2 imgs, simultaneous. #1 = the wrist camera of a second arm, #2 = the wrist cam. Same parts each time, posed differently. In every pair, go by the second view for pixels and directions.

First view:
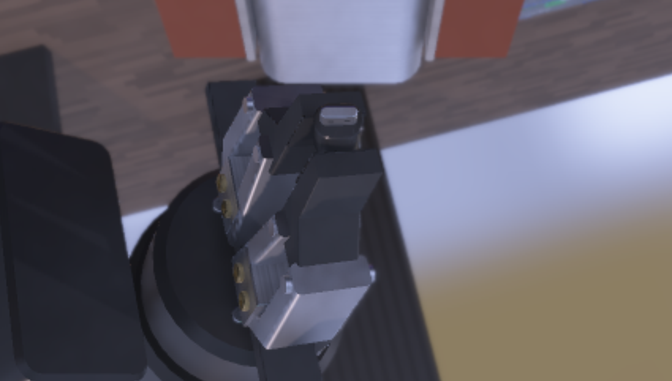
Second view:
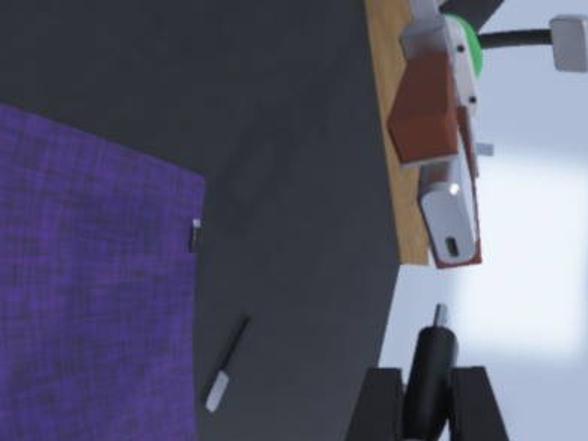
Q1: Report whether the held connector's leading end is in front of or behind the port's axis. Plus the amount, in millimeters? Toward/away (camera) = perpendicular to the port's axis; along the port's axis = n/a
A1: In front, 7.3 mm
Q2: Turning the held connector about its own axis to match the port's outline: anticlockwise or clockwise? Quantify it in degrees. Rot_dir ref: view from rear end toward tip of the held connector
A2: Anticlockwise, 2°

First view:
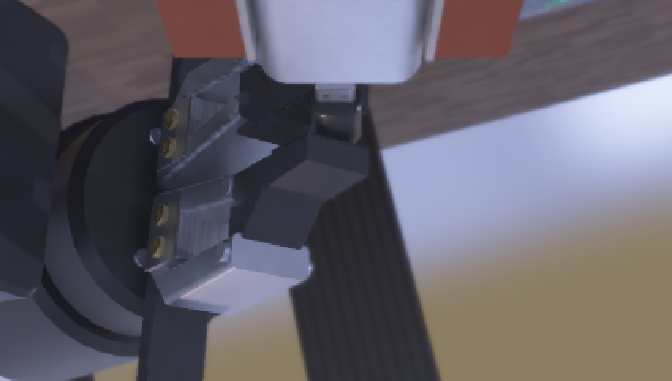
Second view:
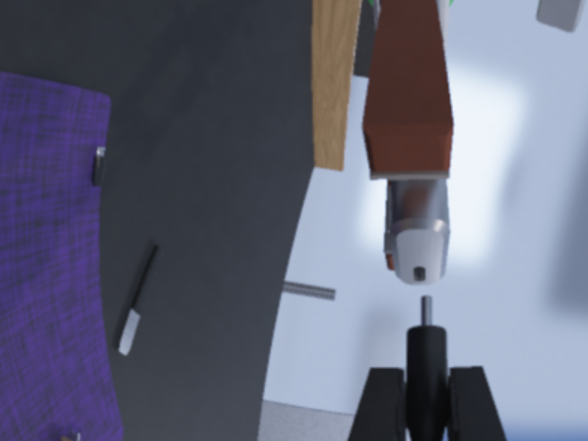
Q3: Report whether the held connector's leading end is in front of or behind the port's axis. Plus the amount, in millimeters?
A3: In front, 8.3 mm
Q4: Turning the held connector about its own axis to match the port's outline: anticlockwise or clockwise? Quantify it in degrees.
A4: Clockwise, 1°

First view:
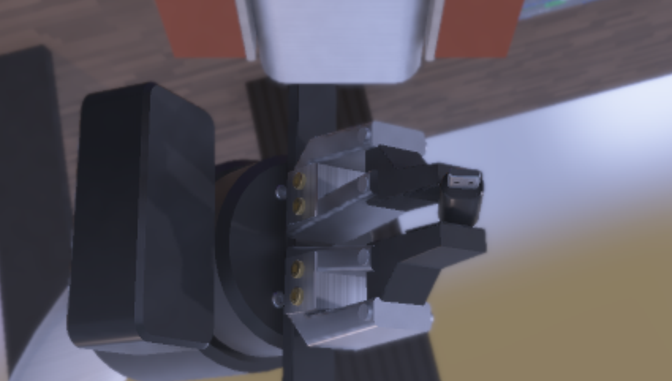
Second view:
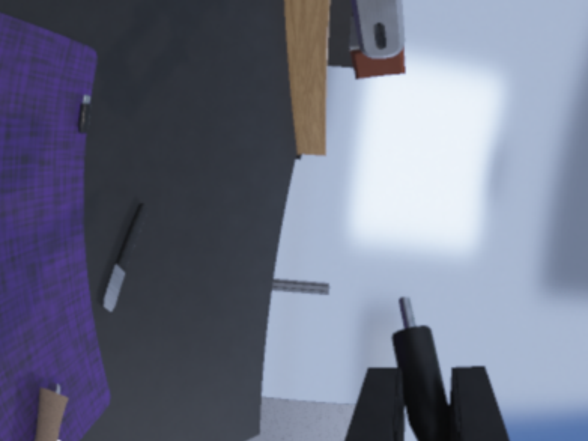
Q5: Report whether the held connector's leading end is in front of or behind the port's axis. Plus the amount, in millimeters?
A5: Behind, 24.3 mm
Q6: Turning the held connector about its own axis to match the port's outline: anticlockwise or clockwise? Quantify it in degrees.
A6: Clockwise, 3°

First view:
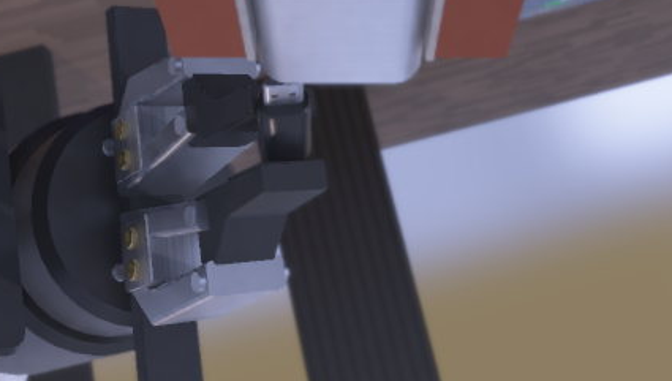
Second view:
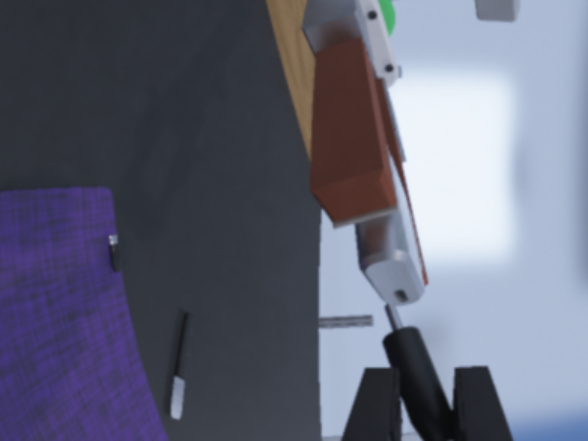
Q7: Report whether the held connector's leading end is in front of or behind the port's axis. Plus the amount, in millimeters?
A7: In front, 18.9 mm
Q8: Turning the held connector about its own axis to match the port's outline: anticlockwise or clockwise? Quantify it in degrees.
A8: Anticlockwise, 8°
